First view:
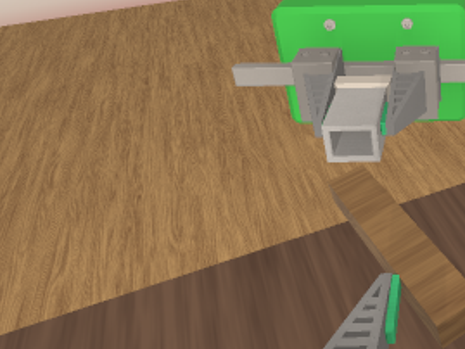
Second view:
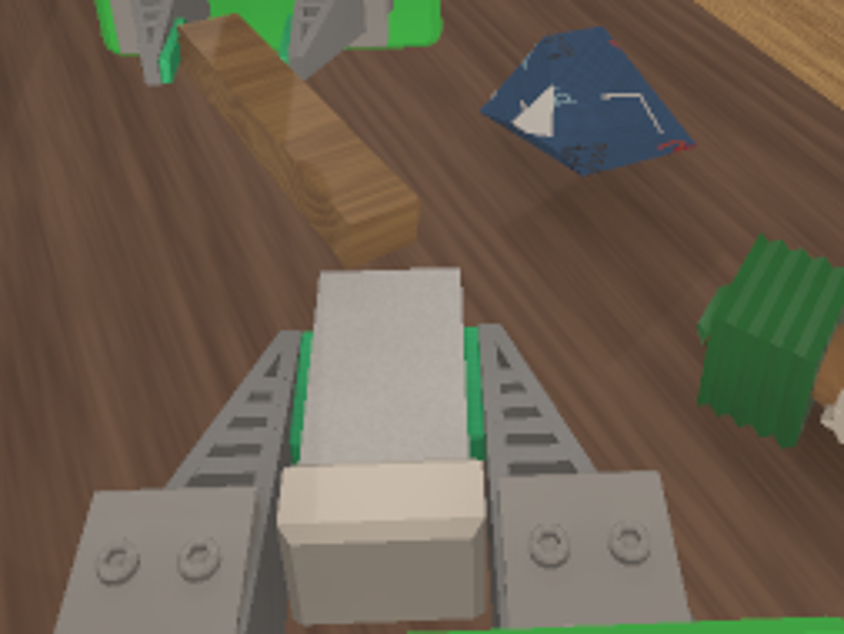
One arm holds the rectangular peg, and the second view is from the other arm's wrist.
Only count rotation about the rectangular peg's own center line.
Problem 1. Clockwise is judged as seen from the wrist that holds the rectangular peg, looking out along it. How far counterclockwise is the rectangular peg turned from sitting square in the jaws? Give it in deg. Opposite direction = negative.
7.7
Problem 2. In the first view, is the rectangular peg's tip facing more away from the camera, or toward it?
away
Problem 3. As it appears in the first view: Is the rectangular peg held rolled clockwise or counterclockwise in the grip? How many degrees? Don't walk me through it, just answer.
counterclockwise, 7.7 degrees
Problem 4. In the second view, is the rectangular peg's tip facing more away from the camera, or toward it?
toward
